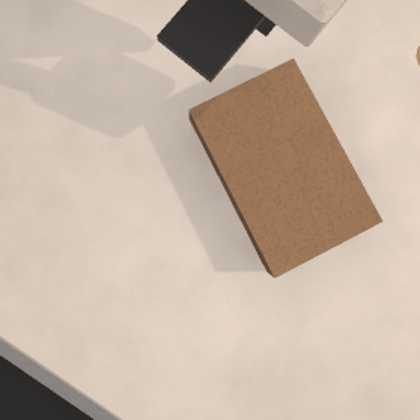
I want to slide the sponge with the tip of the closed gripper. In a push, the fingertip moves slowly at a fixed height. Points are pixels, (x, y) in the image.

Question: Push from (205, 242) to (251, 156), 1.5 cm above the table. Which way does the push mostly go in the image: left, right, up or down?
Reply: up

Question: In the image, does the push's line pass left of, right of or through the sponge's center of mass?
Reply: Left of it

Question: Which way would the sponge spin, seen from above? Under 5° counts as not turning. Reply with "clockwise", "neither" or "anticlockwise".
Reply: clockwise
